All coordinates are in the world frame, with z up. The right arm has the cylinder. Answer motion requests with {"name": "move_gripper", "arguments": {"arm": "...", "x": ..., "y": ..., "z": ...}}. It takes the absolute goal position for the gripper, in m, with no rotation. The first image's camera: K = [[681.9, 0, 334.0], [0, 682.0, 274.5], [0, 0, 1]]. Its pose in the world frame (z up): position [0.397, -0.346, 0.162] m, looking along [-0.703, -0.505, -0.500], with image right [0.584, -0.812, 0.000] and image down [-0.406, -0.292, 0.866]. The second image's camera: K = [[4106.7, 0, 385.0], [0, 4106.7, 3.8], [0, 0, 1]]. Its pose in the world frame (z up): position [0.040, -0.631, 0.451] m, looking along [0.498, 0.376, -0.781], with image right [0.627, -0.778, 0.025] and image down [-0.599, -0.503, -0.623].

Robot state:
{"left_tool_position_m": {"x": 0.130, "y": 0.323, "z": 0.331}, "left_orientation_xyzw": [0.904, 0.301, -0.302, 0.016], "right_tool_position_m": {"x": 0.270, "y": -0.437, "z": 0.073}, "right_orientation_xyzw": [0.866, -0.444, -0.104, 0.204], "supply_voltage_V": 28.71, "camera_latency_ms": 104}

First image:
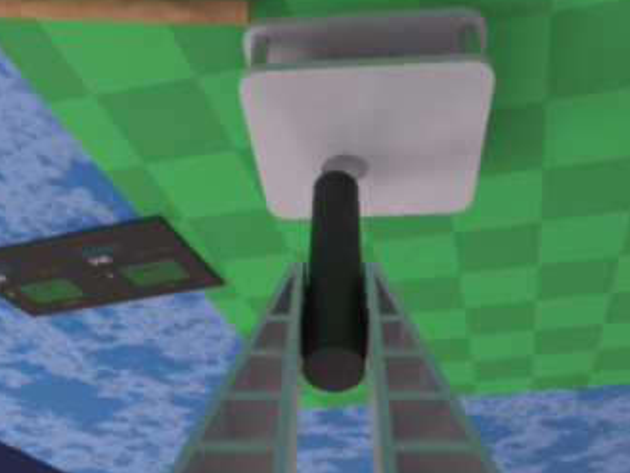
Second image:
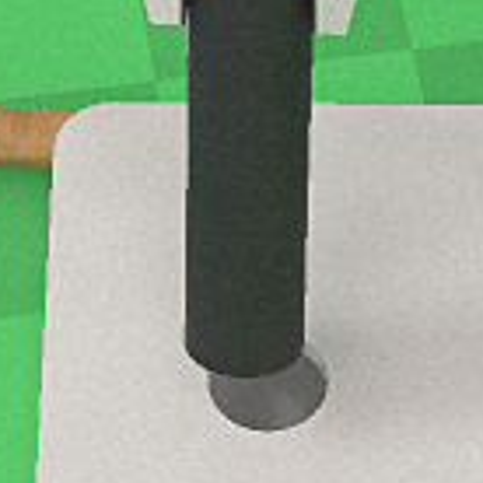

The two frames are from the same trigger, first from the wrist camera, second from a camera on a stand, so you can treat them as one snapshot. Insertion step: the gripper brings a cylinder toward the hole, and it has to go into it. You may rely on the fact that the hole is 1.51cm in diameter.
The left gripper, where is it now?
{"x": 0.130, "y": 0.323, "z": 0.331}
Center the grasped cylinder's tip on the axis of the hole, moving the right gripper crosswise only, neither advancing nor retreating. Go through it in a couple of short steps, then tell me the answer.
Now at {"x": 0.270, "y": -0.437, "z": 0.073}
Move by {"x": 0.002, "y": -0.002, "z": 0.000}
x: 0.270 + 0.002 = 0.272
y: -0.437 - 0.002 = -0.439
z: 0.073 + 0.000 = 0.073
Answer: {"name": "move_gripper", "arguments": {"arm": "right", "x": 0.272, "y": -0.439, "z": 0.073}}
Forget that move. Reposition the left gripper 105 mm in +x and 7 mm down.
{"name": "move_gripper", "arguments": {"arm": "left", "x": 0.235, "y": 0.323, "z": 0.324}}
